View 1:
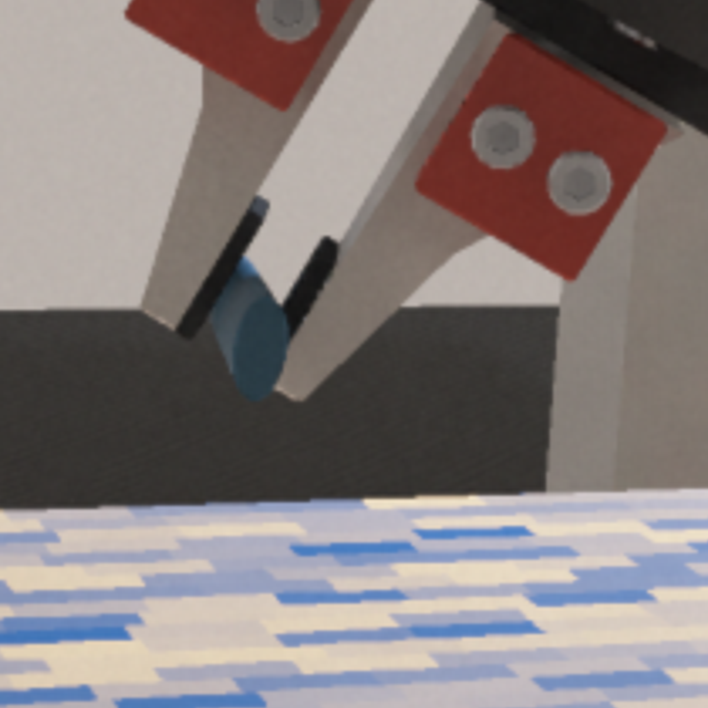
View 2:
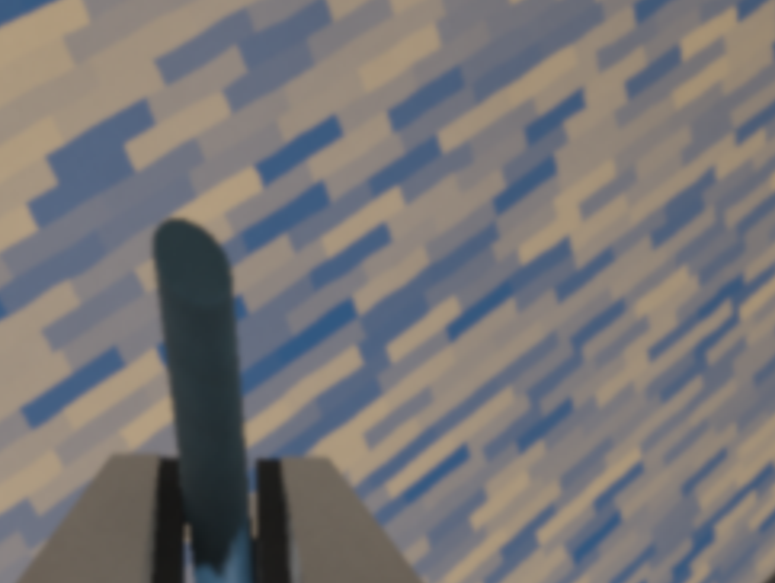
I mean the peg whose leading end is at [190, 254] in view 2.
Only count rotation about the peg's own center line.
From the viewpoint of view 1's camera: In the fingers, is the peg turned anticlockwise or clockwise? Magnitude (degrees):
22° anticlockwise

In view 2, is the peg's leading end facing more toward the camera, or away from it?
toward

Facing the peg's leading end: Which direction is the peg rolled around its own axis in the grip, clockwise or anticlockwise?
anticlockwise

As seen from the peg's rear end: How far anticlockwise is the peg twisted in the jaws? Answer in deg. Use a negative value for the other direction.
-22

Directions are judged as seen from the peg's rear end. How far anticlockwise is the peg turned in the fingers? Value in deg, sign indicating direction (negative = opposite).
-22
